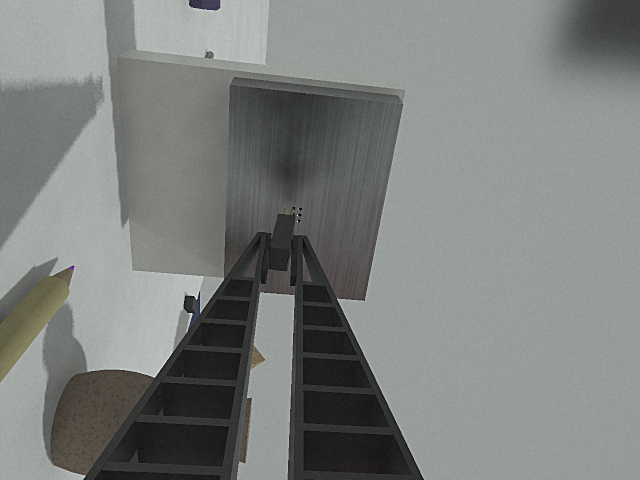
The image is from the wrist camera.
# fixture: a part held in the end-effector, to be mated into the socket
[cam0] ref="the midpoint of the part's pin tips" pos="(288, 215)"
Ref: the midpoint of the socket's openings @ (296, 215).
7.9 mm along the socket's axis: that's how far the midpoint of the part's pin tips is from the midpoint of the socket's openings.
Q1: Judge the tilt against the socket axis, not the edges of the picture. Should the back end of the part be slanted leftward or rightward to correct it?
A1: It should be slanted rightward.
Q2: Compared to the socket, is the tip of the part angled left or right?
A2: Right.
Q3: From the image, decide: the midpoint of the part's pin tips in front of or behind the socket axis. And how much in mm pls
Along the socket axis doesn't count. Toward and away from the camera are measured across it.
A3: In front, 4 mm
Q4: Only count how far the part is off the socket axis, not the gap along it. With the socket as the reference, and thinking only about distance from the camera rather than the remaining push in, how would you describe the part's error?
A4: Closer to the camera than the target
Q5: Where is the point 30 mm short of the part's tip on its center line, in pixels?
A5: (278, 259)
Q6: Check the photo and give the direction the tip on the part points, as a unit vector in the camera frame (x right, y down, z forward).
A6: [0.04, -0.48, 0.87]
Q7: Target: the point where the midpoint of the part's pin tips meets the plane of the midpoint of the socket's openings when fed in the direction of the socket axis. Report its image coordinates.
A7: (288, 205)
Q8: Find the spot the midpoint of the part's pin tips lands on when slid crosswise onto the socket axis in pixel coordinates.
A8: (296, 225)
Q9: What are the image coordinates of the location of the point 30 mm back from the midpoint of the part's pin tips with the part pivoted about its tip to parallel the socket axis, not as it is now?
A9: (285, 260)
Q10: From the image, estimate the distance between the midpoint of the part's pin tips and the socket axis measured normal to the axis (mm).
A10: 5 mm
